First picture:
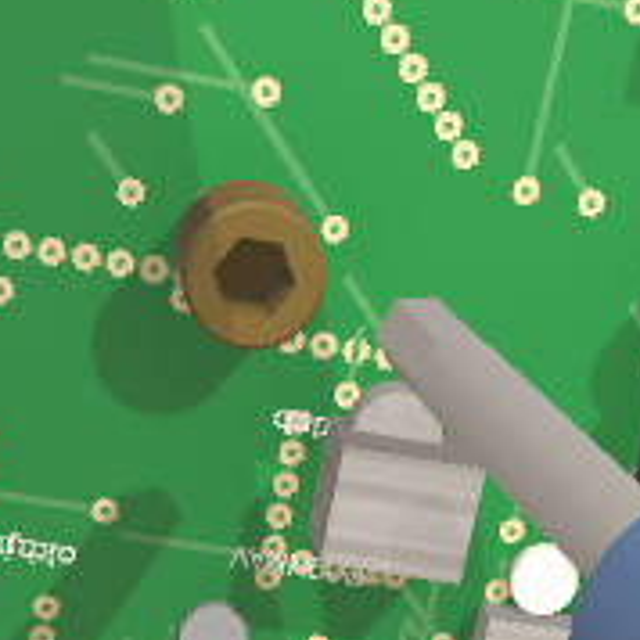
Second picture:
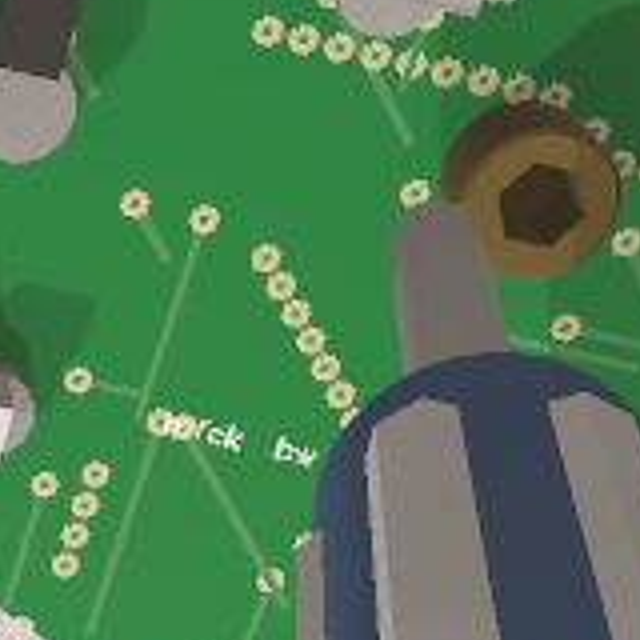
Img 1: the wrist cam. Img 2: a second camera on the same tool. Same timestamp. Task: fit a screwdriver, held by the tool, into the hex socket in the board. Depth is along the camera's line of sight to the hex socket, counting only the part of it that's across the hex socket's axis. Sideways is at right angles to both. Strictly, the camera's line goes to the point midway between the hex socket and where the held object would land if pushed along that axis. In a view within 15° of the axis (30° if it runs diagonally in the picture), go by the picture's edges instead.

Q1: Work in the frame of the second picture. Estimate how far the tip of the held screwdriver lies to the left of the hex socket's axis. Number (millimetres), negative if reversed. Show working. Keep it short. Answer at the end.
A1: Leading end at (434, 239), hex socket at (542, 205)
Gap along the axis ≈ 12.0 mm
Pushed straight in, it lands at (400, 186)
Its miss has a component of 144.1 px left
Scale that way ≈ 15.99 px/mm
Offset = 144.1 / 15.99 = 9.0 mm
=> 9.0
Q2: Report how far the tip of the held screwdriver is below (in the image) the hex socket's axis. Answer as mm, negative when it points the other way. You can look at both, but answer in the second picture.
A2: -0.9
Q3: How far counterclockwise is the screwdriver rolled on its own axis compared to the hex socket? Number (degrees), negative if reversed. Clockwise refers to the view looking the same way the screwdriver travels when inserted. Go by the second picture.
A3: 11
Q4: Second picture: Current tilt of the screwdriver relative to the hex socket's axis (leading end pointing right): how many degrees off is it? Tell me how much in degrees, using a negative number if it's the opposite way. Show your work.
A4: Leading end at (434, 239)
50 mm back along its center line: (485, 511)
If it were straight, that would be at (637, 554)
The difference has a component of 155.8 px left
At about 23.11 px/mm, that's 155.8 / 23.11 = 6.7 mm
Its tail end leans asin(6.7 / 50) = 8° that way, so its leading end points right
=> 8
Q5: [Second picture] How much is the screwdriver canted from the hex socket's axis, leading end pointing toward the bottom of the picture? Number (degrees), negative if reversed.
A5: 2
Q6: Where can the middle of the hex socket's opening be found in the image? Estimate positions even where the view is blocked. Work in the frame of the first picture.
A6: (254, 278)
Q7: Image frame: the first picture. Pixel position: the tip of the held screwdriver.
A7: (412, 333)
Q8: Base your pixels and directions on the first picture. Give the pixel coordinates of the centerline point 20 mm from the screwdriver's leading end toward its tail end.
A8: (511, 431)
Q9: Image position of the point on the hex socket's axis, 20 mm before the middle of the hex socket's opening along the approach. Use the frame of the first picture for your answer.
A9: (287, 356)
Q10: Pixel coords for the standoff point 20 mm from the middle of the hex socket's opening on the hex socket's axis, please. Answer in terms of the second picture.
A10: (616, 299)
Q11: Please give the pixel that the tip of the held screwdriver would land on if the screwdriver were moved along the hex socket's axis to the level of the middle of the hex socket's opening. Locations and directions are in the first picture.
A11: (385, 288)
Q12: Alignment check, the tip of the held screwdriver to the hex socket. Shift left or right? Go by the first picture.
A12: left
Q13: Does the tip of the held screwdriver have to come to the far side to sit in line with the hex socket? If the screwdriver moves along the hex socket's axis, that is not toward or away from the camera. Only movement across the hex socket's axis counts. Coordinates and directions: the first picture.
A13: no
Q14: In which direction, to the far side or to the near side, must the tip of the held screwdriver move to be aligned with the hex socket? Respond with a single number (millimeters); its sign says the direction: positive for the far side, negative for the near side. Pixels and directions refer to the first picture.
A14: -5.0
